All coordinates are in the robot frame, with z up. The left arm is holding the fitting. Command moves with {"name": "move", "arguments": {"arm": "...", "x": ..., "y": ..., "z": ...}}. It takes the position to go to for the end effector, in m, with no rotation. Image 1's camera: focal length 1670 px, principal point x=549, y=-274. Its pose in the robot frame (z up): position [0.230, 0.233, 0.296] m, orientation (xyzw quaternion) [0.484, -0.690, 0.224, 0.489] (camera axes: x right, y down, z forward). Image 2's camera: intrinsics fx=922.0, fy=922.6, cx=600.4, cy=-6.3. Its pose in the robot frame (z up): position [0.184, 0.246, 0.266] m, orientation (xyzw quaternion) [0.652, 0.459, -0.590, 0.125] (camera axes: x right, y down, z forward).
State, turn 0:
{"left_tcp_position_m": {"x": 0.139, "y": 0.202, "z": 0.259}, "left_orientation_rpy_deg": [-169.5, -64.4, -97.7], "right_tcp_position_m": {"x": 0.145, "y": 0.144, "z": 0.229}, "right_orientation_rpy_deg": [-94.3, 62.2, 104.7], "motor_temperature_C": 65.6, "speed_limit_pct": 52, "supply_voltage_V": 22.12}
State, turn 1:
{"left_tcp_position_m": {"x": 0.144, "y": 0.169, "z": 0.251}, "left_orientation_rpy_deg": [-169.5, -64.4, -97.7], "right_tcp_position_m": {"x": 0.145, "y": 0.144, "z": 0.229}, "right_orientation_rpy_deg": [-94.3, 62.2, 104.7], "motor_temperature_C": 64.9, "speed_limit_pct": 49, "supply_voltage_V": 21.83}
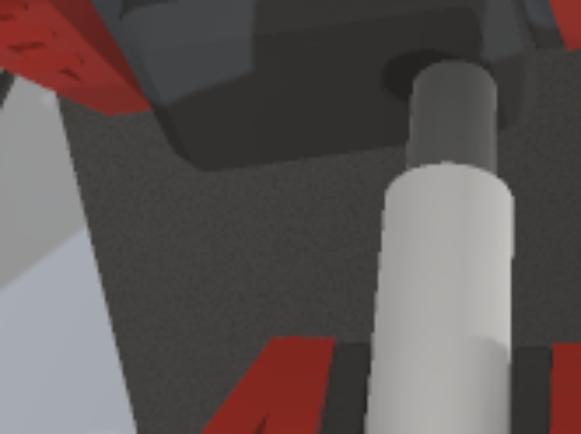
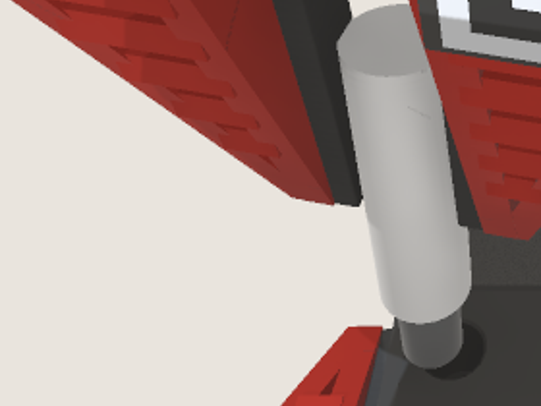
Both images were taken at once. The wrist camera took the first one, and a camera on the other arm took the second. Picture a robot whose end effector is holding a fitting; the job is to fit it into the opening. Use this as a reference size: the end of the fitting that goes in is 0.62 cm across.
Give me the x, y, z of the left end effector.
{"x": 0.144, "y": 0.169, "z": 0.251}
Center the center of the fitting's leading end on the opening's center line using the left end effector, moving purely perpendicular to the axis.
{"name": "move", "arguments": {"arm": "left", "x": 0.144, "y": 0.170, "z": 0.249}}
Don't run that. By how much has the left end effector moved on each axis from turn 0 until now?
{"x": 0.005, "y": -0.033, "z": -0.008}
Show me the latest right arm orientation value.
[-94.3, 62.2, 104.7]
